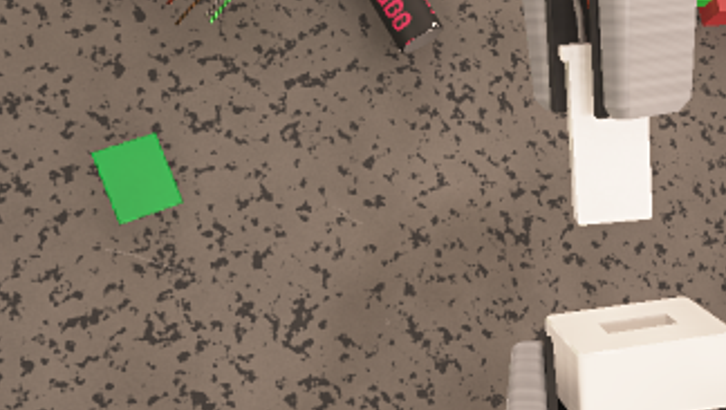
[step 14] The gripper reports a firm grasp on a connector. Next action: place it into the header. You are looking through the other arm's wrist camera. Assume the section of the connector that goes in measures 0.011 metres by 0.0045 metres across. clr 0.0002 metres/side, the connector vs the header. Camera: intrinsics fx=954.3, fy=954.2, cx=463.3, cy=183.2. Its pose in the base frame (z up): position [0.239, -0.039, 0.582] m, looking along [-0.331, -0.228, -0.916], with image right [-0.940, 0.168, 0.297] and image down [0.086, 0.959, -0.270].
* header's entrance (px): x=637, y=323
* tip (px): x=612, y=218
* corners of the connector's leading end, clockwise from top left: x=573, y=218, x=645, y=212, x=652, y=219, x=578, y=225
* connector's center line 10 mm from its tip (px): x=609, y=153
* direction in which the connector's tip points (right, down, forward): [0.08, 0.98, 0.20]
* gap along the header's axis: 17.0 mm
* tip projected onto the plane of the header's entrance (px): x=616, y=326
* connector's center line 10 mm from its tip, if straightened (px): x=609, y=153
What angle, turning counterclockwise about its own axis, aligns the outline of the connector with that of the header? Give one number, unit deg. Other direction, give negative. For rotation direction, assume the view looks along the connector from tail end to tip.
10
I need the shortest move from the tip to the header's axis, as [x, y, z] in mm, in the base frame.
[-3.3, 0.0, 0.4]
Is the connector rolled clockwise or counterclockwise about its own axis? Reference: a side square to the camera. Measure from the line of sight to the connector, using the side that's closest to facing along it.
counterclockwise
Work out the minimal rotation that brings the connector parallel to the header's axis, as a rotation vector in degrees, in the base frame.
[0, 0, -1]
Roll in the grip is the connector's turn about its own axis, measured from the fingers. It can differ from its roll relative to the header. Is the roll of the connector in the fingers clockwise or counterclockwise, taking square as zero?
clockwise
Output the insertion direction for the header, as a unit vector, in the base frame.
[-0.05, 0.90, -0.43]
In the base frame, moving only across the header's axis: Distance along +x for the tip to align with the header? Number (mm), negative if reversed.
-3.3
